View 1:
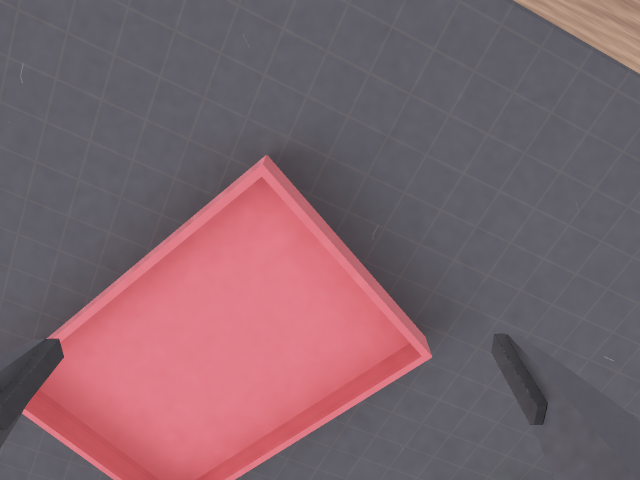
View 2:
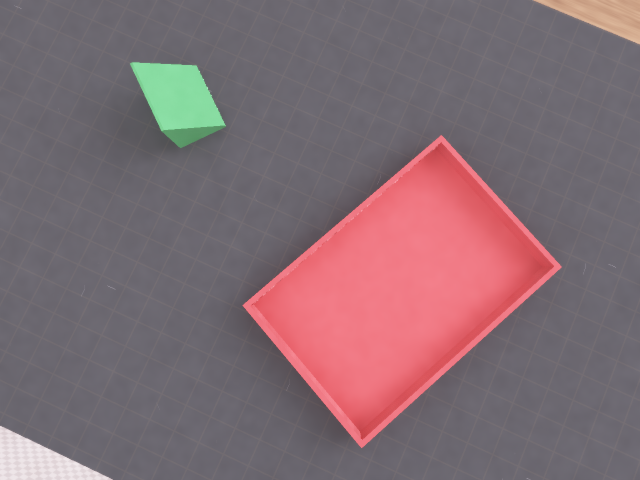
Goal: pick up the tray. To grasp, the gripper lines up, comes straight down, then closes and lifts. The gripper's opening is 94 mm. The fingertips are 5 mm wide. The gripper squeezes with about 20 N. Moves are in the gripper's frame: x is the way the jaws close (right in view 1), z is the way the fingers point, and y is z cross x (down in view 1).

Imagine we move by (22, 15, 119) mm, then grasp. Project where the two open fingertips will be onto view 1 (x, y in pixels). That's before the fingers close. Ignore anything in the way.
(245, 216) and (449, 214)

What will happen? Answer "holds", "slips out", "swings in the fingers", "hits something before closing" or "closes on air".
closes on air
